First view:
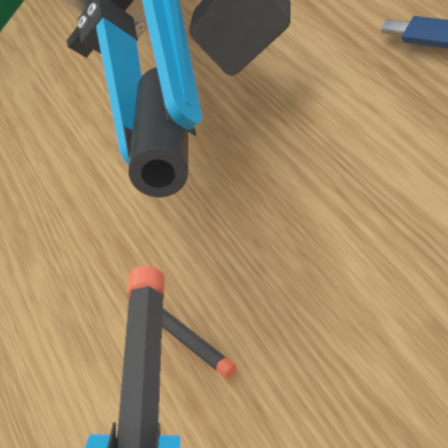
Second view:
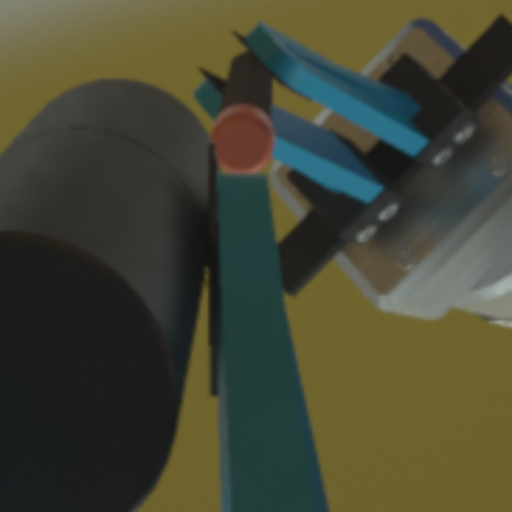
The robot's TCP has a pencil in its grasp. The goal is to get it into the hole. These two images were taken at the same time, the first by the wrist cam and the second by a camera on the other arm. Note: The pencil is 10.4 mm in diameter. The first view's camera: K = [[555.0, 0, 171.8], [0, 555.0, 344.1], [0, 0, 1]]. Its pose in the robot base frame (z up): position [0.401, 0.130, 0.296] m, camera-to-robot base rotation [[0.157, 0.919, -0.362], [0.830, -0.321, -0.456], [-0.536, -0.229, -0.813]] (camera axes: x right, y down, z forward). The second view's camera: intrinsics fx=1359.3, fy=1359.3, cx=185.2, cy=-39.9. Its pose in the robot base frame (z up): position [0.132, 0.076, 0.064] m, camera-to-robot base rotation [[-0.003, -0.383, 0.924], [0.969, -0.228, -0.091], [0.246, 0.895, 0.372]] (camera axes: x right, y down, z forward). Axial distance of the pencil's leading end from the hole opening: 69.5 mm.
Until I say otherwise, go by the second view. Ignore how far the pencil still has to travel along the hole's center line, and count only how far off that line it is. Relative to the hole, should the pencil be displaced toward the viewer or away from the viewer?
Toward the viewer
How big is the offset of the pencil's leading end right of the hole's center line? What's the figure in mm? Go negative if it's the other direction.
14.3
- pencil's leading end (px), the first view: [147, 275]
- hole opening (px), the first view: [158, 174]
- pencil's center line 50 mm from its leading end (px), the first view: [137, 431]
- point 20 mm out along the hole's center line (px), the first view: [156, 208]
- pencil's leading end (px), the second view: [241, 145]
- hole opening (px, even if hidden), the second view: [117, 180]
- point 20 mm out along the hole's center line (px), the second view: [137, 141]
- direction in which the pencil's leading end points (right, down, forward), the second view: [-0.07, 0.09, -0.99]
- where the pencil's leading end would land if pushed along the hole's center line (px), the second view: [221, 283]
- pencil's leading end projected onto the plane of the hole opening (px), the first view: [155, 136]
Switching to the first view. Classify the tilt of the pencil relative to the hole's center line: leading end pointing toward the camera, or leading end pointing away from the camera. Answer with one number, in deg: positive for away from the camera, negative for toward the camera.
0.0
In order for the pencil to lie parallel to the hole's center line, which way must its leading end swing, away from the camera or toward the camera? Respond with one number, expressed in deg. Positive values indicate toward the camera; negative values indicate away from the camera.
0.0
